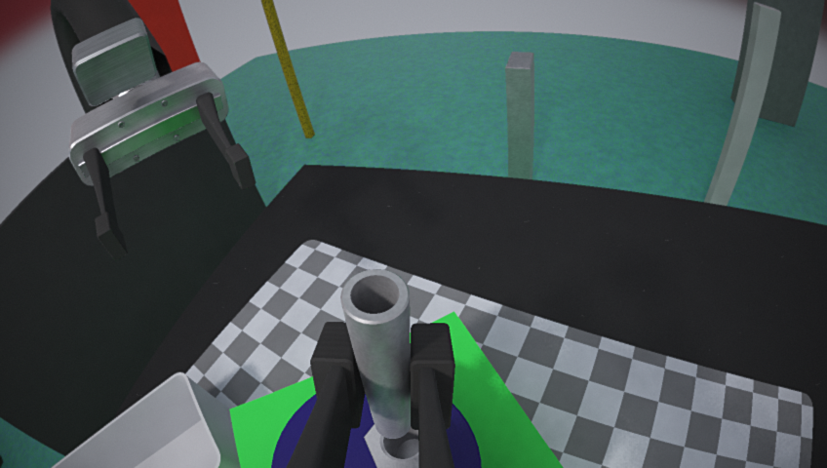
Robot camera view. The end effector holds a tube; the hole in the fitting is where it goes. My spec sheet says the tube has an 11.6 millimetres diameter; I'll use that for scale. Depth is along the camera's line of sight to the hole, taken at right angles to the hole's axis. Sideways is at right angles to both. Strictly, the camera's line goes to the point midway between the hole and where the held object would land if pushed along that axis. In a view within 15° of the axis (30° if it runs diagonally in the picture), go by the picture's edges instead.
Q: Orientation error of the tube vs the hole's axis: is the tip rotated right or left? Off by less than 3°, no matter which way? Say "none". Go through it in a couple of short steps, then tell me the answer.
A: Tip at x=393, y=421
50 mm back along its center line: x=381, y=344
If it were straight, that would be at x=343, y=345
The difference has a component of 32.1 px right
At about 4.89 px/mm, that's 32.1 / 4.89 = 6.6 mm
Its top leans asin(6.6 / 50) = 8° that way, so its tip points left
So: Left
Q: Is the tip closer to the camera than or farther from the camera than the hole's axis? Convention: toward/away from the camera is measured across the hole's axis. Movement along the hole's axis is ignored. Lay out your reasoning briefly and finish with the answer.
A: Tip at x=393, y=421, hole at x=402, y=439
Gap along the axis ≈ 16.9 mm
Pushed straight in, it lands at x=402, y=435
Its miss has a component of 2.9 px farther from the camera
Scale that way ≈ 2.62 px/mm
Offset = 2.9 / 2.62 = 1.1 mm
So: Farther
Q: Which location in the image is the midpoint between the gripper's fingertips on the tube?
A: x=387, y=357
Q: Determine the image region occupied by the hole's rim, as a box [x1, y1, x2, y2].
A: [382, 421, 422, 458]
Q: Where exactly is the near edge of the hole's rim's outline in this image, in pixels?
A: x=413, y=454
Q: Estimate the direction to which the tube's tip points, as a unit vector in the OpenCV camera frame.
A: [0.00, 0.73, 0.68]
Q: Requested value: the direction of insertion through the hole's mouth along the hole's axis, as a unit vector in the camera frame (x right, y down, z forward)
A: [0.16, 0.72, 0.68]
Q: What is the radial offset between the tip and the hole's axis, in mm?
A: 1.4 mm
